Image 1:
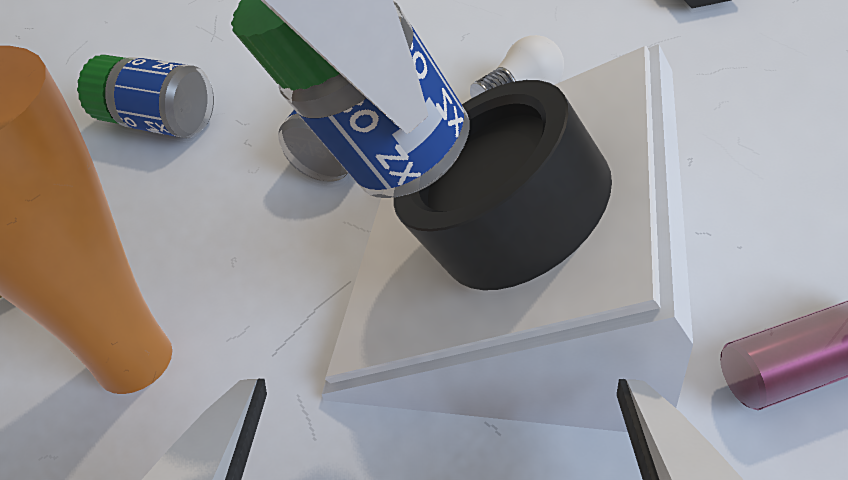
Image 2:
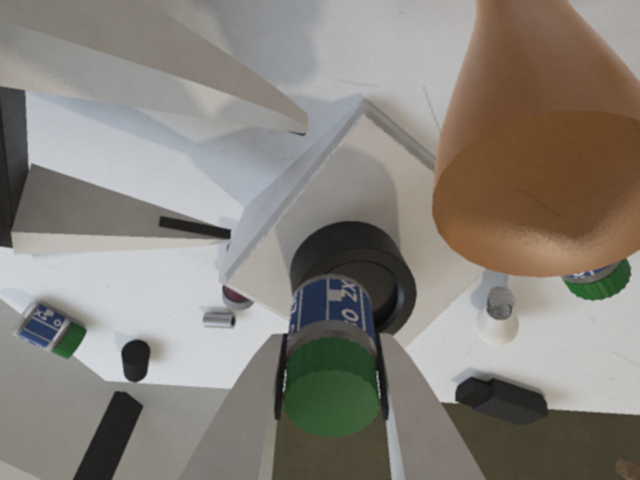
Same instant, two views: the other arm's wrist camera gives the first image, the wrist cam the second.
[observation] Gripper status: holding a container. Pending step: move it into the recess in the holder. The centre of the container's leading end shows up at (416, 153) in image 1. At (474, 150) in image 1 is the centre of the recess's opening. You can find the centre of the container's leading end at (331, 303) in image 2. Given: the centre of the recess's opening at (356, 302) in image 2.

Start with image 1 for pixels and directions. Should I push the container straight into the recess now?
No. Tilt the container's tail end 3° to the left and 8° further from the camera, pivoting on its leading end. Shift the container 10.2 mm to the right and 13.2 mm further from the camera. Then push it straight in.
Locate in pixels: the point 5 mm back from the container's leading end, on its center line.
(404, 137)
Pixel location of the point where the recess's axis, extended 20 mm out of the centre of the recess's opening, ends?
(425, 86)
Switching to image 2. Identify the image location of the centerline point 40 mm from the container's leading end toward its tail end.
(331, 397)
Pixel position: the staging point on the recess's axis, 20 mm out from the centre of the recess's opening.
(367, 336)
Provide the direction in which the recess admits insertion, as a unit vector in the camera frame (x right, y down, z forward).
[-0.12, -0.46, 0.88]
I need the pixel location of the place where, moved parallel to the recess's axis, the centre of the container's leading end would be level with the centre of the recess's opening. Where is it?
(324, 278)
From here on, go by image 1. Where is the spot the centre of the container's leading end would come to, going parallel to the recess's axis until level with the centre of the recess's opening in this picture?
(458, 203)
